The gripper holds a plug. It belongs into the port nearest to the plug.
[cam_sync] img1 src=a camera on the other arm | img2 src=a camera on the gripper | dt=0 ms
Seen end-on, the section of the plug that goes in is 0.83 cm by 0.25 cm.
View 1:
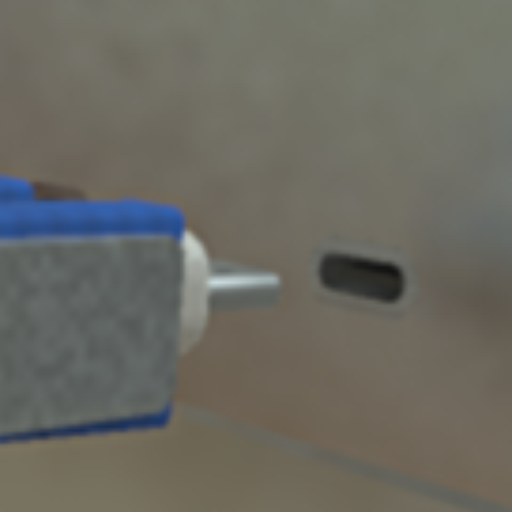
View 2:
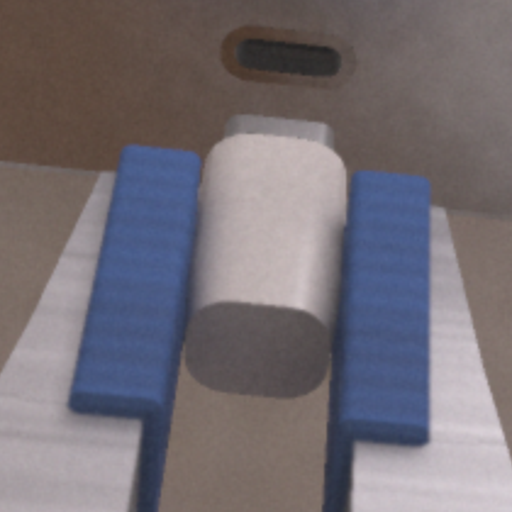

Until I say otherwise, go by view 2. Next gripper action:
It's lined up and straight, so guide it straight in.
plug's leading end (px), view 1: (242, 283)
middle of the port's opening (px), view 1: (361, 277)
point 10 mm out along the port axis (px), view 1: (253, 282)
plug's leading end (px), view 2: (280, 130)
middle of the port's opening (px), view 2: (288, 57)
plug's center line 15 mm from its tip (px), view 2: (268, 243)
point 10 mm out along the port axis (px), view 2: (281, 123)
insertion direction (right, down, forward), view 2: [0.00, -0.60, 0.80]
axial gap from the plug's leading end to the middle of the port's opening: 11.0 mm
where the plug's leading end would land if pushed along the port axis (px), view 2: (287, 57)
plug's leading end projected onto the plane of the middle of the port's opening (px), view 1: (360, 277)
